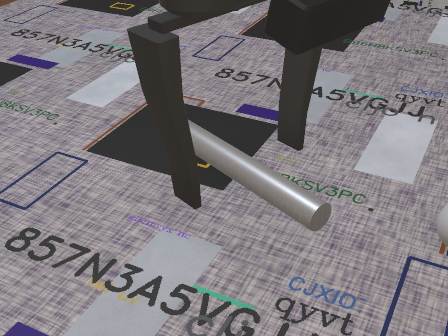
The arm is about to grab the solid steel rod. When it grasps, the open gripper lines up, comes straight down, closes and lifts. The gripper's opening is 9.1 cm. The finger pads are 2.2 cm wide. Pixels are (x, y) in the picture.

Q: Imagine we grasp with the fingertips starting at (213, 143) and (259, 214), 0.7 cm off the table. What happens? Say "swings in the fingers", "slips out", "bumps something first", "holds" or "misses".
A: bumps something first
